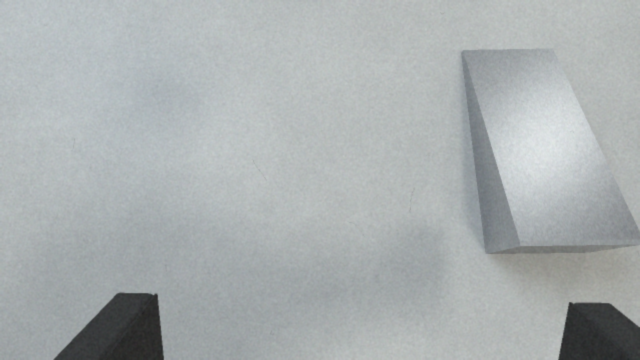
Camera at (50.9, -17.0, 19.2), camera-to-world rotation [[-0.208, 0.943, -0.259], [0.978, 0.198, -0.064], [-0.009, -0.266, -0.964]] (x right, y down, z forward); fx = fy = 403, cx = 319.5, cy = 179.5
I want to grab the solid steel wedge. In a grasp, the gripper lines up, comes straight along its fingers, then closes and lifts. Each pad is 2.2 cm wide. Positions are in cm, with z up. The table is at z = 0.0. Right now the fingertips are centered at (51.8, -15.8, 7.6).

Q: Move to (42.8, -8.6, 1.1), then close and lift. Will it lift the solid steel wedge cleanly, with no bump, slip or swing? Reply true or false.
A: true

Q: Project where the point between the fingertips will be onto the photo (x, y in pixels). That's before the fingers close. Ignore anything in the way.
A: (535, 155)
